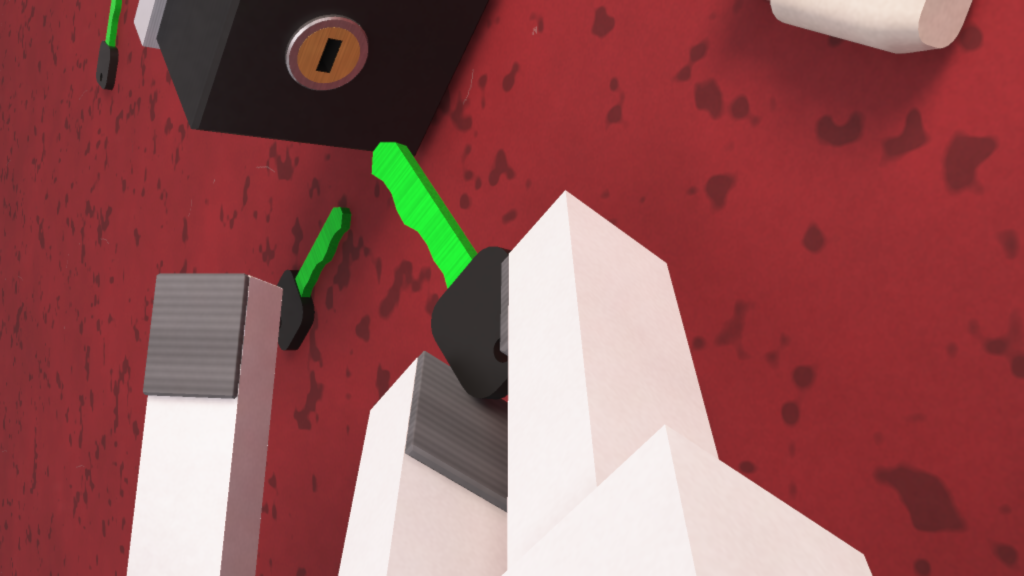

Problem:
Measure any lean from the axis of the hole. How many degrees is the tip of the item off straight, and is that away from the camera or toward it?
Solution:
5°, toward the camera
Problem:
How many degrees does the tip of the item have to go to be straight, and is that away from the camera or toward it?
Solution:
5°, away from the camera
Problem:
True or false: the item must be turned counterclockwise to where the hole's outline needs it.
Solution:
True
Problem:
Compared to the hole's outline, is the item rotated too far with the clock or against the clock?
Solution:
with
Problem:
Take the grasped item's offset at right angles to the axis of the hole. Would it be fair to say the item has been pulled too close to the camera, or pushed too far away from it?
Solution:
pulled
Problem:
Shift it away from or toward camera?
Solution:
Away
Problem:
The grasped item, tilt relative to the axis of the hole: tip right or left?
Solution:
Left
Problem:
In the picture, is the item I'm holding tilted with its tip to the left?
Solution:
Yes
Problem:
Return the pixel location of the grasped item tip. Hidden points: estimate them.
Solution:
(382, 149)
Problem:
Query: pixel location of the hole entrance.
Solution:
(329, 55)
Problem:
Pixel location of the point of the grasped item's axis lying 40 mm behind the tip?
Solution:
(484, 309)
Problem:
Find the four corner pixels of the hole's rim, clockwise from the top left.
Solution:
(328, 37), (342, 40), (329, 73), (315, 70)
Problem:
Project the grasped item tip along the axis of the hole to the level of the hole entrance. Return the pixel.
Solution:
(315, 29)
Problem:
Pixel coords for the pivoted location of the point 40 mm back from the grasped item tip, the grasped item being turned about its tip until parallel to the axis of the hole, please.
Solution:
(469, 305)
